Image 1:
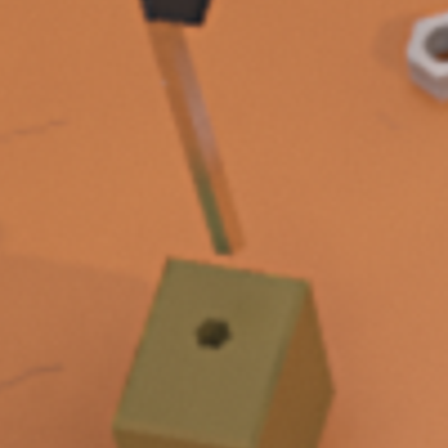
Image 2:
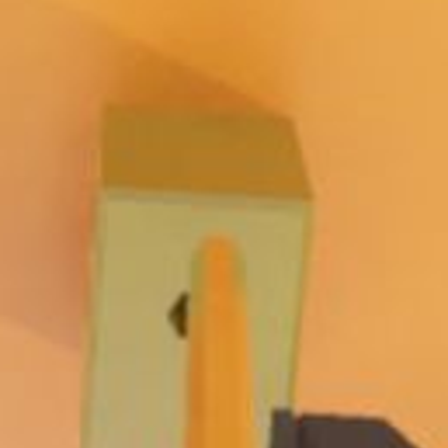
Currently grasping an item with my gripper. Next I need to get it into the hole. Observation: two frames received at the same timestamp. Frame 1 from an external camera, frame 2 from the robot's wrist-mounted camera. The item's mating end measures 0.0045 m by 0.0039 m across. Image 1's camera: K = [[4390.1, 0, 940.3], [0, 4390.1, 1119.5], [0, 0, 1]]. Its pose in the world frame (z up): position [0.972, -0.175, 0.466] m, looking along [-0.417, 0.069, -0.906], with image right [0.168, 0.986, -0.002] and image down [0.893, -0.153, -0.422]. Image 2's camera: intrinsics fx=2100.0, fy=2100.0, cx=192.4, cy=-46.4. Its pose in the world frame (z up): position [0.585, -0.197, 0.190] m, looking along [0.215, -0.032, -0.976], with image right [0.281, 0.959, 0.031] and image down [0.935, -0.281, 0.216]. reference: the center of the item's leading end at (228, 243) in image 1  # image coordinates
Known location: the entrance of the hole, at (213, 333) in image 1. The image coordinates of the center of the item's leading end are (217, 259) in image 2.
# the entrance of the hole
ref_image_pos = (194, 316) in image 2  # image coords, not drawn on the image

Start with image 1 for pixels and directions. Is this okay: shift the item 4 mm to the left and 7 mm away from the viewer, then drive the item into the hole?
Not yet. That move goes the wrong way. Move the item 4 mm to the left and 7 mm toward the viewer. Then slide it straight in.

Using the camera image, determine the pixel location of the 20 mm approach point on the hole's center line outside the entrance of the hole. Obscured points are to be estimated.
(186, 233)

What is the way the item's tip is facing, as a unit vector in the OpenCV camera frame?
[0.04, 0.44, 0.90]

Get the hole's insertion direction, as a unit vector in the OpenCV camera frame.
[0.00, 0.42, 0.91]

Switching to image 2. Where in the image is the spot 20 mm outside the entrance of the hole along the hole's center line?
(202, 419)

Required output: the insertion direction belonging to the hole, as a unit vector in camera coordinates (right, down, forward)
[-0.03, -0.22, 0.98]

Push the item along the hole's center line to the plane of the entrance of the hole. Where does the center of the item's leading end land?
(213, 226)

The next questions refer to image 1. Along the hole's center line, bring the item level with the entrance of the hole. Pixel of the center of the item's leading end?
(238, 281)
